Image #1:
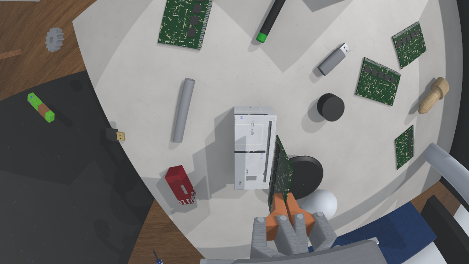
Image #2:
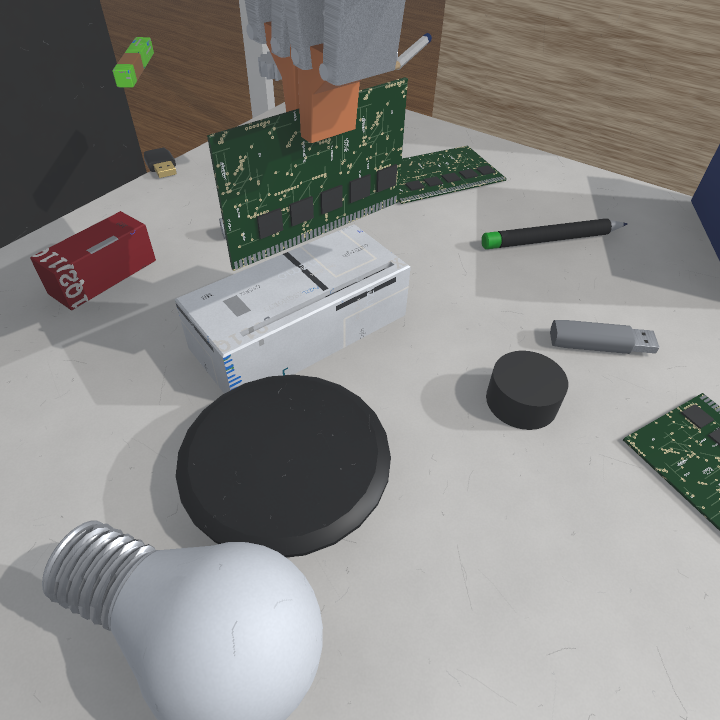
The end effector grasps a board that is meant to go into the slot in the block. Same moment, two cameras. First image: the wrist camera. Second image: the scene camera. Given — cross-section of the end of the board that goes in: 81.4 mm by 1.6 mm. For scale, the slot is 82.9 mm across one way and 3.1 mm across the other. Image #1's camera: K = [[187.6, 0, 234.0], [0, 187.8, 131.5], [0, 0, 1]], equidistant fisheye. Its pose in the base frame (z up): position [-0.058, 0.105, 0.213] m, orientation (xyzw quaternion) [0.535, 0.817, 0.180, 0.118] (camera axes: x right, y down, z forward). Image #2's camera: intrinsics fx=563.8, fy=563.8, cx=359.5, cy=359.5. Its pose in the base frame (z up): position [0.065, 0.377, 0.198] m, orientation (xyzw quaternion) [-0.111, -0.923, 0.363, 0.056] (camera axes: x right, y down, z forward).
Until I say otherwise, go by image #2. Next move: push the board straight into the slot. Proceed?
Yes. It's lined up and straight, so slide it straight in.
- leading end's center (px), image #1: (272, 171)
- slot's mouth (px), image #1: (267, 154)
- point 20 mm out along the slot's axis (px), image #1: (270, 164)
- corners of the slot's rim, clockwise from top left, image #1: (268, 121), (271, 121), (265, 182), (263, 182)
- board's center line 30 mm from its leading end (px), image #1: (277, 192)
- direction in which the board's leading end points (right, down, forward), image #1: [0.00, -0.42, 0.91]
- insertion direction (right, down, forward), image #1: [0.00, -0.42, 0.91]
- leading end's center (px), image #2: (321, 233)
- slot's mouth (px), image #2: (322, 296)
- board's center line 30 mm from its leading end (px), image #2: (318, 164)
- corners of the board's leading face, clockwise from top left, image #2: (235, 267), (392, 202), (395, 204), (238, 269)
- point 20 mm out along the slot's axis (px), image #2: (320, 260)
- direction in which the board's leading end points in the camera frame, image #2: [-0.02, 0.68, 0.73]
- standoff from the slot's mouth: 33.2 mm
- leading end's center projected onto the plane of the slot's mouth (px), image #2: (323, 295)
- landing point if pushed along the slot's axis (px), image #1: (267, 154)
